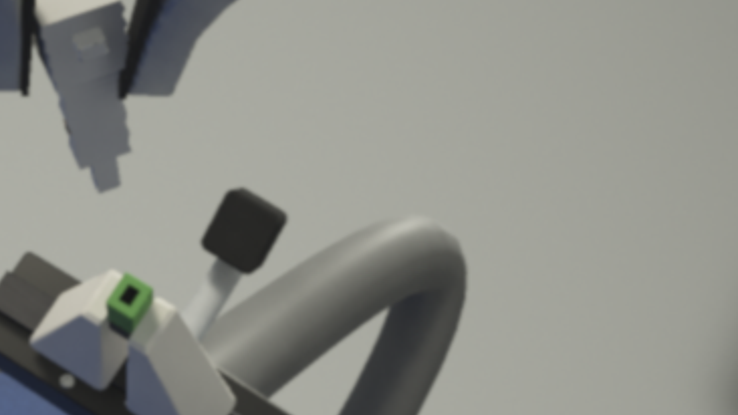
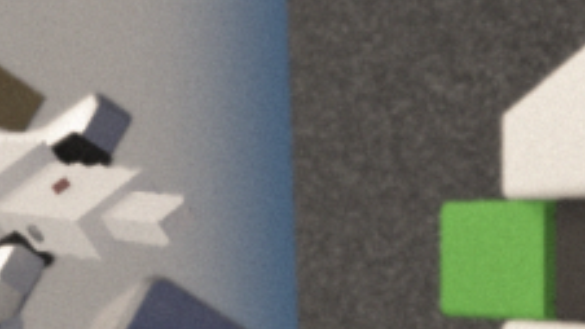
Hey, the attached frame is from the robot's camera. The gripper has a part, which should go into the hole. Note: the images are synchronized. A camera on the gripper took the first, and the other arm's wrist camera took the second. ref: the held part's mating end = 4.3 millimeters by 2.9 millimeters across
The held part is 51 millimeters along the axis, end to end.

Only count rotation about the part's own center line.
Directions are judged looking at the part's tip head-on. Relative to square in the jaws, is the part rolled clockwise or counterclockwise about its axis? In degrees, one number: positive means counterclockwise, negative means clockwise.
-18.1
